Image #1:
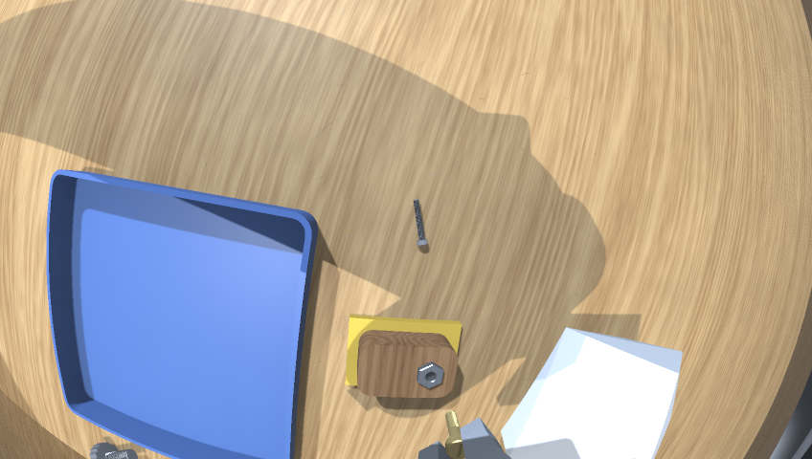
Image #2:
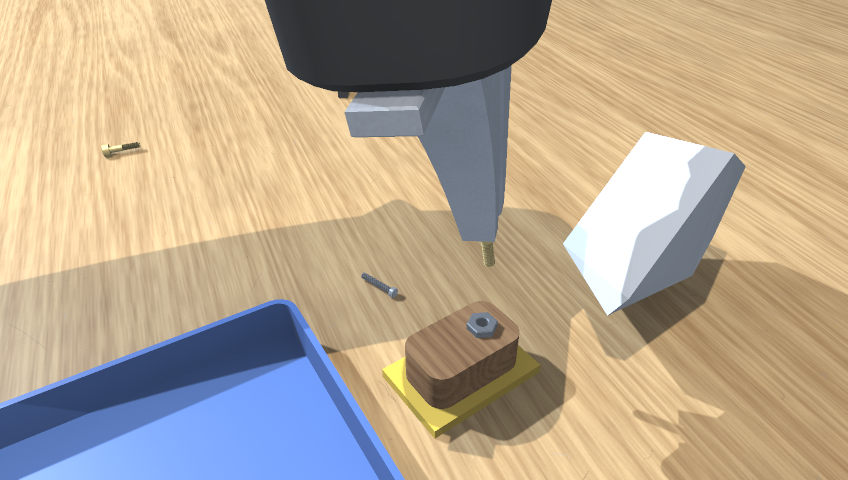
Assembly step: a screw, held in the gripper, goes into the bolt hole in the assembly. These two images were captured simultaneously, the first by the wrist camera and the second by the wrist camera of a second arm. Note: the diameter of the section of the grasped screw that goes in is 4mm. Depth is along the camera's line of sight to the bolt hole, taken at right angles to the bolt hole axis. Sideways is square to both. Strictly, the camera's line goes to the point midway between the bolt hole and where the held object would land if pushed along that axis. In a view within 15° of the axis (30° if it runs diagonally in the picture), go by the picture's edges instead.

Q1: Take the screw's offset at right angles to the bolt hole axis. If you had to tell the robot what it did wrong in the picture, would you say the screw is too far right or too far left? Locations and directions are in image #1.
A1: I'd say it's too far right.
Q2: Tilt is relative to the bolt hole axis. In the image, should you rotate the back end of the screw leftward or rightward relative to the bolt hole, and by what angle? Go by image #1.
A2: Rightward, 5°
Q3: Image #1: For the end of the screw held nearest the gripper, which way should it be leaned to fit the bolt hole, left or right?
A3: right
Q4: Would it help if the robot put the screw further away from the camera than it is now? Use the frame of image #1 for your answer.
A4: No
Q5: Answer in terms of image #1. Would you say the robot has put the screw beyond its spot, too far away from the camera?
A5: Yes
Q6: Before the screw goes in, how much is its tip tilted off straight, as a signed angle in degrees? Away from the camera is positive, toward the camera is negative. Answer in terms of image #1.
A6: +7°
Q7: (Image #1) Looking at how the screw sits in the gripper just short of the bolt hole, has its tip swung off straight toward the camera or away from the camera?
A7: Its tip has swung 7° away from the camera.
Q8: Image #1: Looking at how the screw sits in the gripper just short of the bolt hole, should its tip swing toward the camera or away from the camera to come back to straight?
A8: Its tip should swing 7° toward the camera.
